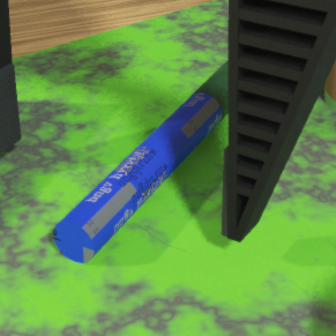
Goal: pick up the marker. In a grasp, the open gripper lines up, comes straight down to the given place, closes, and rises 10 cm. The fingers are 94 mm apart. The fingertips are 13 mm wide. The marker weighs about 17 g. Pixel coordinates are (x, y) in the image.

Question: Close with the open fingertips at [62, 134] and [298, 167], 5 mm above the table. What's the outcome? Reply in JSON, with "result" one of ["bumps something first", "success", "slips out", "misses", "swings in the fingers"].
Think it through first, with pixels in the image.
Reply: Way in: clear.
The fingers overlap it by 11 mm from their tips.
Width at the pads: 18 mm
Once gripped, the pads press on it head-on.
Weight: about 17 g
Center of mass: [171, 143], 0 mm horizontally from the middle of where it's gripped
The pads can hold that.
Answer: {"result": "success"}
